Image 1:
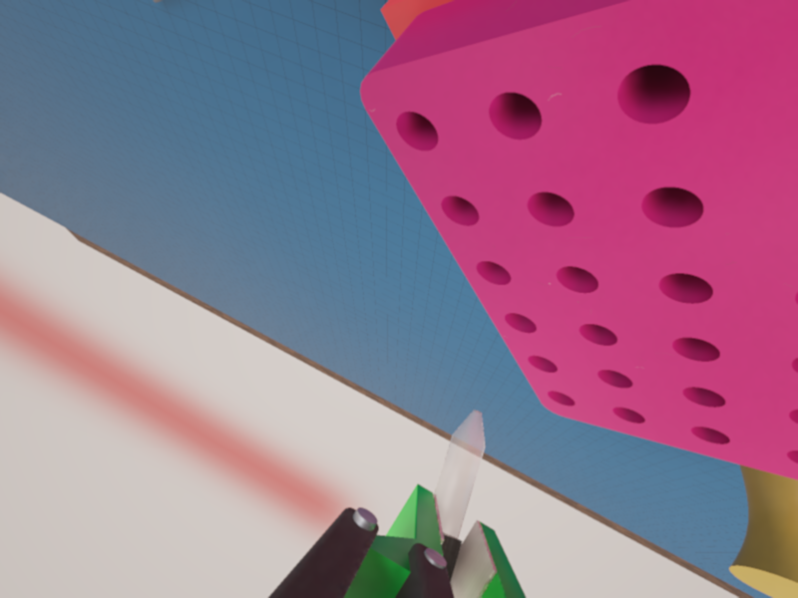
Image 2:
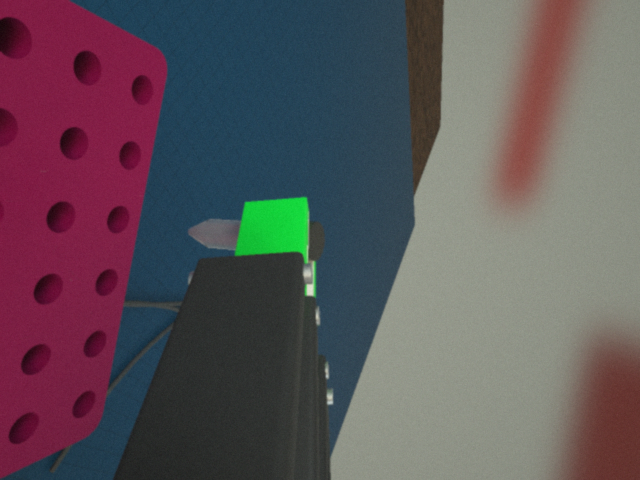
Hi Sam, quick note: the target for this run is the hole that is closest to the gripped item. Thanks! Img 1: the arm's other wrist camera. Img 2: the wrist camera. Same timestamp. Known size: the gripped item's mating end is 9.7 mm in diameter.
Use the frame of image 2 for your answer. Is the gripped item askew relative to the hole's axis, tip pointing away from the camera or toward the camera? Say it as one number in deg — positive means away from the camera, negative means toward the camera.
5.0
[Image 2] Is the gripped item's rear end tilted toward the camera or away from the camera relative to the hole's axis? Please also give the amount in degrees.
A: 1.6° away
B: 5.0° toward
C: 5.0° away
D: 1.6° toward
B
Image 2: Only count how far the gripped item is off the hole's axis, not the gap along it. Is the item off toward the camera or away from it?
away
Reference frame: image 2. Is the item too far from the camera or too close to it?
Too far from the camera, by 1.6 mm.
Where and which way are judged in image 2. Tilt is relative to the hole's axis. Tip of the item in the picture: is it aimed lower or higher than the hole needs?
lower
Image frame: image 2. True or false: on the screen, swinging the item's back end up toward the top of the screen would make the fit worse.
True
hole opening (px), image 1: (520, 323)
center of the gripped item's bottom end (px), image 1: (477, 411)
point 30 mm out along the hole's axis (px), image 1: (481, 406)
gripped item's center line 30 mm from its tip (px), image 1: (445, 516)
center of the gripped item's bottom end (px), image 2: (190, 231)
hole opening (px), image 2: (118, 219)
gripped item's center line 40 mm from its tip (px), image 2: (291, 239)
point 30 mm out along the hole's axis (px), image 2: (183, 238)
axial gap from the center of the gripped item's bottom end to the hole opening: 30.8 mm
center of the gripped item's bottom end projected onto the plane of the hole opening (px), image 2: (124, 213)
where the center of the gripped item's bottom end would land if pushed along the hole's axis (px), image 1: (517, 327)
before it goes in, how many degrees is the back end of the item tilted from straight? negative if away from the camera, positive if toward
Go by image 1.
-6.4°
